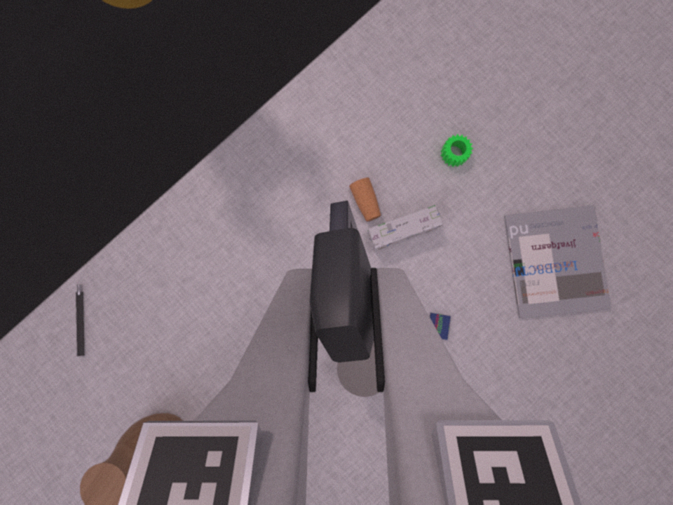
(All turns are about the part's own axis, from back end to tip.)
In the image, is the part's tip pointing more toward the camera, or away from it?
away

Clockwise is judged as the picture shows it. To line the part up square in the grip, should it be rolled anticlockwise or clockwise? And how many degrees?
clockwise, 14°

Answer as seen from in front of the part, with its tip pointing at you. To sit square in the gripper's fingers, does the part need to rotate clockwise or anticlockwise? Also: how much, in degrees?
anticlockwise, 14°
